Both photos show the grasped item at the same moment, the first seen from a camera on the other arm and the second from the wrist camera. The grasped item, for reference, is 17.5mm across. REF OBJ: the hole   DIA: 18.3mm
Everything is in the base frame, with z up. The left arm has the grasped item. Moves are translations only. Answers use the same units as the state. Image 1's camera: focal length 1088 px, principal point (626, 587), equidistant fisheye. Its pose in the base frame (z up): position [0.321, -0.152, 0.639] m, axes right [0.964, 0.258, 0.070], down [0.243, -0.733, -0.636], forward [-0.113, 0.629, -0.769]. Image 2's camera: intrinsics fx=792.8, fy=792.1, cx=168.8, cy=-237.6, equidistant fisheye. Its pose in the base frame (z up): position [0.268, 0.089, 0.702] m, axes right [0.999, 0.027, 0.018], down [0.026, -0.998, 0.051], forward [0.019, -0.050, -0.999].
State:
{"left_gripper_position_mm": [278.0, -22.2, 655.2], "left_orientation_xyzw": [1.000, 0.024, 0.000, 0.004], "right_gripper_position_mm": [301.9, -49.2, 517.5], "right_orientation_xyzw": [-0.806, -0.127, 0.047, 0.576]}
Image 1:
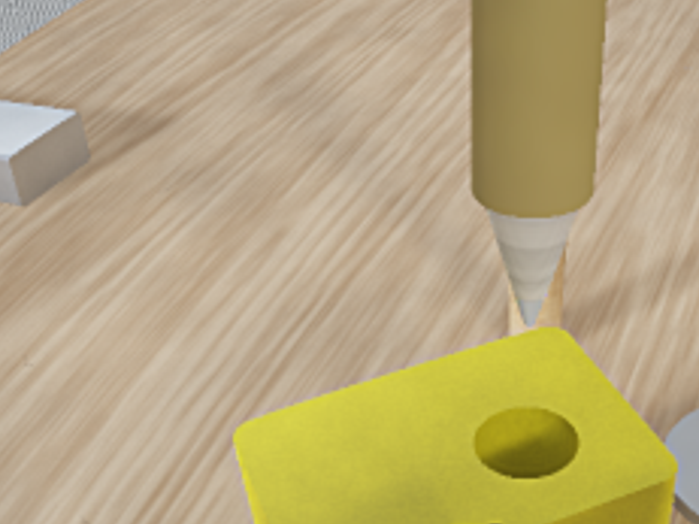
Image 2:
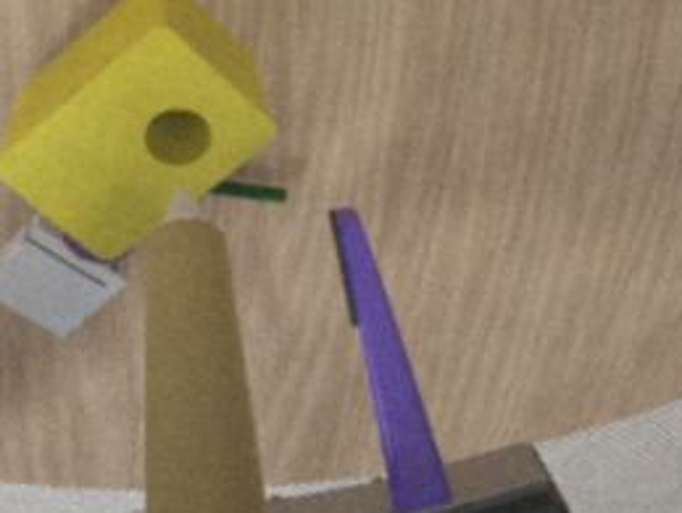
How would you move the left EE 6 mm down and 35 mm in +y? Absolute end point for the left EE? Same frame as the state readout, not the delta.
[278.0, 12.8, 649.2]
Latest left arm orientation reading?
[1.000, 0.024, 0.000, 0.004]
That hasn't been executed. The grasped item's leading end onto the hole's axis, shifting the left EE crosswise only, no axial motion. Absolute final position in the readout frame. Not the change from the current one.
[277.7, -22.1, 655.2]
